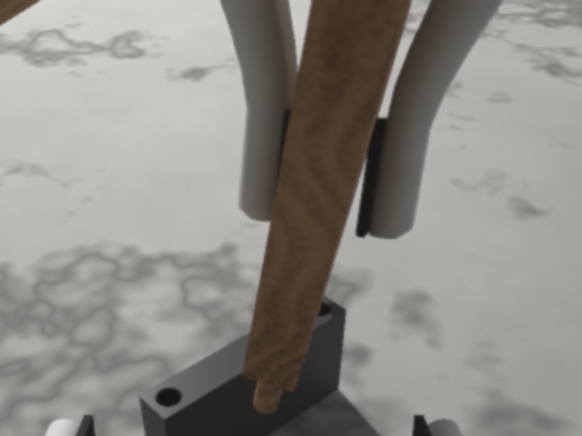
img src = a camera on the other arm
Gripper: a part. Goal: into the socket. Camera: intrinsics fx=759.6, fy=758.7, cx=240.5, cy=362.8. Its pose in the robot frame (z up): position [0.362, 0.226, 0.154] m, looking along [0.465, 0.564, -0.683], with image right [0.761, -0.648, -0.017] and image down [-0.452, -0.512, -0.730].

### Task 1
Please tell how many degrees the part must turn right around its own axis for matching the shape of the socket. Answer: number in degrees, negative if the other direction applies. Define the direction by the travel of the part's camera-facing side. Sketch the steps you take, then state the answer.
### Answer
Across its tip, its midline runs from (281, 323) to (301, 329)
Matched to the socket, that would run from (284, 319) to (298, 333)
So it's rolled about 34° right
Answer: -34
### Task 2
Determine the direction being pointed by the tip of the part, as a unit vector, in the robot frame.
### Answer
[0.03, 0.22, -0.98]
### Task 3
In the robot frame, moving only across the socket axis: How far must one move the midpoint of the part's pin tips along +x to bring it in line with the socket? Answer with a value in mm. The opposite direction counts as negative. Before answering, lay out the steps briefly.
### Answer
Move right ≈ -8.9 mm, along [0.74, -0.68, 0.00]
Move to the far side ≈ -2.8 mm, along [0.68, 0.74, 0.00]
x: -8.9 × 0.74 + -2.8 × 0.68 = -8.5 mm
Answer: -8.5
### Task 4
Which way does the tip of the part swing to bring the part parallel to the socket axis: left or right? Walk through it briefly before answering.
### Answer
Tip at (291, 326)
50 mm back along its center line: (342, 126)
If it were straight, that would be at (300, 94)
The difference has a component of 40.1 px right
At about 6.26 px/mm, that's 40.1 / 6.26 = 6.4 mm
Its back end leans asin(6.4 / 50) = 7° that way, so its tip points left
Answer: Right
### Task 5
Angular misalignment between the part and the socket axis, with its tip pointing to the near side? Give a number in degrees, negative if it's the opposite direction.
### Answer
-10
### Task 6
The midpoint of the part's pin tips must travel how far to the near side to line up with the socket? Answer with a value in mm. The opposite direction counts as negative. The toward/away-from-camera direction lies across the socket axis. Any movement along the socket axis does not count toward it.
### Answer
+2.8
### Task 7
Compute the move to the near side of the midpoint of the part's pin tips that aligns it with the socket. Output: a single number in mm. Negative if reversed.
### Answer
+2.8
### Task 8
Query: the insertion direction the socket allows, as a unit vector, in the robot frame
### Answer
[0.00, 0.00, -1.00]
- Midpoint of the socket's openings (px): (248, 350)
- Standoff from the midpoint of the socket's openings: 4.2 mm
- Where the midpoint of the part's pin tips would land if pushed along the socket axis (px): (290, 341)
